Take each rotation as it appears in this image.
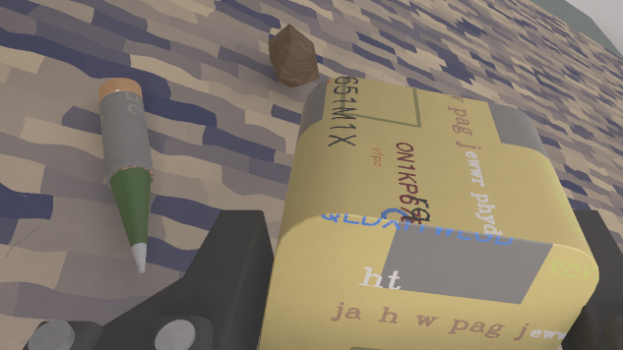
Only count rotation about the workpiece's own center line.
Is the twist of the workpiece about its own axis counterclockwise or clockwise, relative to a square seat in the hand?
clockwise
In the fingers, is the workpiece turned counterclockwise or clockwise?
clockwise
